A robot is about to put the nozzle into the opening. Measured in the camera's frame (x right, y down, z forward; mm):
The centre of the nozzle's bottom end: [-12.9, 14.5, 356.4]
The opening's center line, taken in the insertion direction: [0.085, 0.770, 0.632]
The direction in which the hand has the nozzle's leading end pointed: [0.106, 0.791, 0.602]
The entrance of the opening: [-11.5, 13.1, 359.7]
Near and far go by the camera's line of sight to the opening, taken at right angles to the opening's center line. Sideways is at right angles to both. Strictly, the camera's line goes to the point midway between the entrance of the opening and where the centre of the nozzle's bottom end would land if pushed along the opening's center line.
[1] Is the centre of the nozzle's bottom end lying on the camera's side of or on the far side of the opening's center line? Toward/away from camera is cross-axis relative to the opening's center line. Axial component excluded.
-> camera's side

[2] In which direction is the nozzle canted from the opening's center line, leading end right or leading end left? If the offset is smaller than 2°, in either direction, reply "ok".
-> ok

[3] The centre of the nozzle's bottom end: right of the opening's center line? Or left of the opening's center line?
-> left
